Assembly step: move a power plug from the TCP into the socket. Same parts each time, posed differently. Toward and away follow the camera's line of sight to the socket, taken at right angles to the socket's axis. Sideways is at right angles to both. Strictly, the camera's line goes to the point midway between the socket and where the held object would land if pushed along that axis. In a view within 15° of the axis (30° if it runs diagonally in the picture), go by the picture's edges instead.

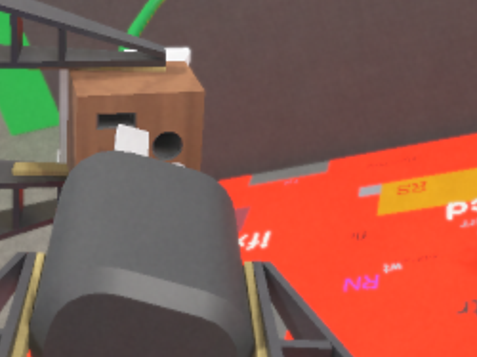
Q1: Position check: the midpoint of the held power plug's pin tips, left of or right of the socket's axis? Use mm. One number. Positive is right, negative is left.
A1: 0
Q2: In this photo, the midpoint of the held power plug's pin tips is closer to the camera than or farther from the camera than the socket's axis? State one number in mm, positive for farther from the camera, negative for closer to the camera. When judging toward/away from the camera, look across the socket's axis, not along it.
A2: 0
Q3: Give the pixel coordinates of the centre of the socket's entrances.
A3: (140, 147)
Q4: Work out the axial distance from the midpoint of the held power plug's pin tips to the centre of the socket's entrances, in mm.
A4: 8

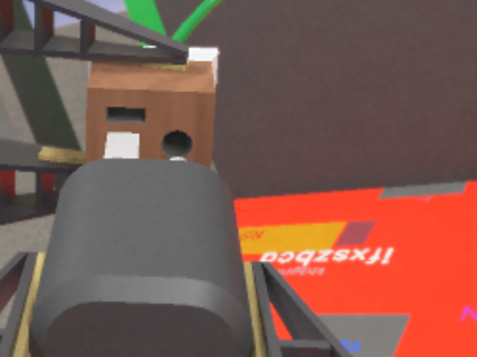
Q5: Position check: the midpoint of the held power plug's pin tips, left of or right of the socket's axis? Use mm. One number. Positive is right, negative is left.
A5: 0
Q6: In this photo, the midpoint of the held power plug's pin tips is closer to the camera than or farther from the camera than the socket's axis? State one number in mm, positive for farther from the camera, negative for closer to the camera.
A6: 0
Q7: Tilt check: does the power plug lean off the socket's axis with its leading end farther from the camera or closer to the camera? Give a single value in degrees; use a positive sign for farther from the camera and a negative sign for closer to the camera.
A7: 0
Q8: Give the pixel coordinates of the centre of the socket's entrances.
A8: (149, 143)
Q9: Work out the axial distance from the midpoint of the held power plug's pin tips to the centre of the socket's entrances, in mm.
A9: 9

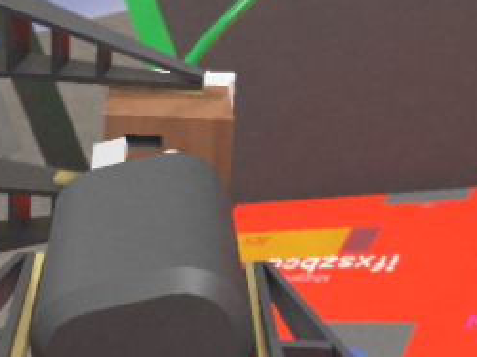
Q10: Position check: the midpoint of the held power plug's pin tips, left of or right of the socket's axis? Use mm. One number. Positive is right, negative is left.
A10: -5
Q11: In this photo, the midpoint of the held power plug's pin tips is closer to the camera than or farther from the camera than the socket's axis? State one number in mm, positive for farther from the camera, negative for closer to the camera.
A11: -5
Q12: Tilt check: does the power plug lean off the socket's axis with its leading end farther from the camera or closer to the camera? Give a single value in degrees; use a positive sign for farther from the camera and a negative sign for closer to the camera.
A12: 0
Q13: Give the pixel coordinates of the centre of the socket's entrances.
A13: (166, 170)
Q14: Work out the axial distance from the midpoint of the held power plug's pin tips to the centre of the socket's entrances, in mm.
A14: 7

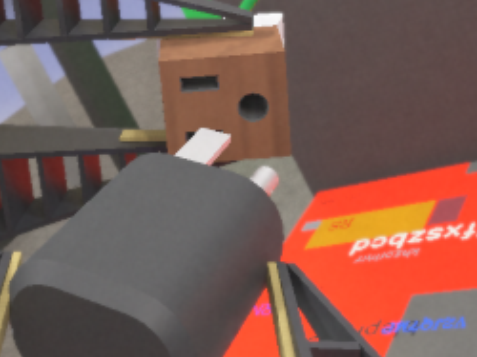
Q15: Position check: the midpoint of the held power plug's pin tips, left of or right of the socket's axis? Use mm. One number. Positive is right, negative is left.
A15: 2
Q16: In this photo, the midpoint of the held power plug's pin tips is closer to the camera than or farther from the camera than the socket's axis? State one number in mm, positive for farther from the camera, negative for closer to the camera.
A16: 5
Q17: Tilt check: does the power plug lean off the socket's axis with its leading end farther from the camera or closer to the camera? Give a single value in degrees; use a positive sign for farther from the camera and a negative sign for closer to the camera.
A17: 0
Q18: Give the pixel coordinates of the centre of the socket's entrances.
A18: (225, 109)
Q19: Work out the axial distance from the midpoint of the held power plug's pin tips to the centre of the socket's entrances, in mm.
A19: 18

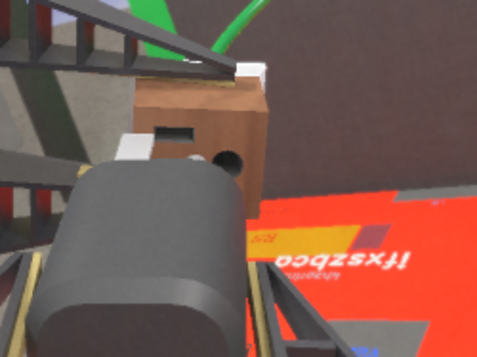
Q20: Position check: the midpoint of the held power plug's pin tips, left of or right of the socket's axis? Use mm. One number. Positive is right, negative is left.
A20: -6
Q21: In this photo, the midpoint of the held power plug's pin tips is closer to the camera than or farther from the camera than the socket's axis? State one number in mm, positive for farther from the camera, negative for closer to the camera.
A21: -1
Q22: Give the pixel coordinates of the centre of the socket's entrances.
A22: (197, 164)
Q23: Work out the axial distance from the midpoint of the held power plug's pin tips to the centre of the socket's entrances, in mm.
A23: 1

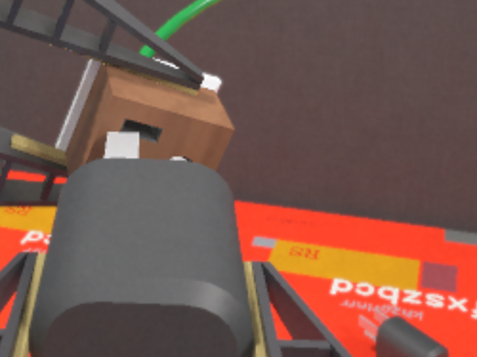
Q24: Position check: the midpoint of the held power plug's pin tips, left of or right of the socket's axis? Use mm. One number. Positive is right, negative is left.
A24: -1
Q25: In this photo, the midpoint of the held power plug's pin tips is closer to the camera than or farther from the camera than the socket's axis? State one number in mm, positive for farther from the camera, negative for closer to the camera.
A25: -2
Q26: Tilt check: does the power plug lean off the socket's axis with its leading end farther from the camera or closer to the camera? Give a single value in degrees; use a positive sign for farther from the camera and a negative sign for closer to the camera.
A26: 6
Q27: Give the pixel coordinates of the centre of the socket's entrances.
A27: (152, 163)
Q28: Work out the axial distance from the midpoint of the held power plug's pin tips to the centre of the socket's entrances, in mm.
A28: 2

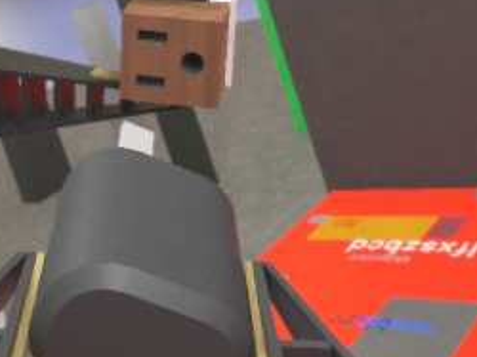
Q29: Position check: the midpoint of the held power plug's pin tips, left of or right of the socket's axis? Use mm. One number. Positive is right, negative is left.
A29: 5
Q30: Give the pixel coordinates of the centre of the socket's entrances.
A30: (170, 61)
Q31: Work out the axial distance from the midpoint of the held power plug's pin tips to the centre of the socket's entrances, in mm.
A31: 58

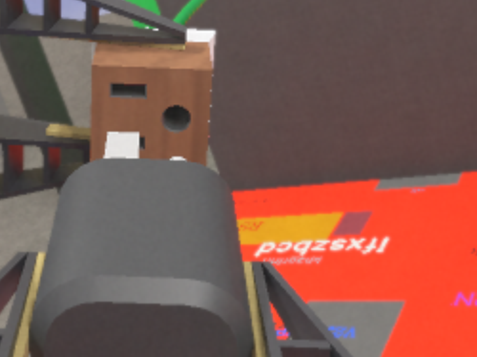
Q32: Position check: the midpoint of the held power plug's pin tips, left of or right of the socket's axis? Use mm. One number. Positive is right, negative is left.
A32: 0
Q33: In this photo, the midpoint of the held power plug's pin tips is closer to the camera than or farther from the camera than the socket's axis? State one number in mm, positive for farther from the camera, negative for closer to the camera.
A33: 0
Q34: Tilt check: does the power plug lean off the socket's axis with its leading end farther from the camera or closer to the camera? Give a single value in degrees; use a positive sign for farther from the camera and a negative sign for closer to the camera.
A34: 0
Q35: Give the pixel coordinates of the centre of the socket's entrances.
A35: (150, 117)
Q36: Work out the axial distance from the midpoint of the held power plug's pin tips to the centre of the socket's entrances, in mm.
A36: 22
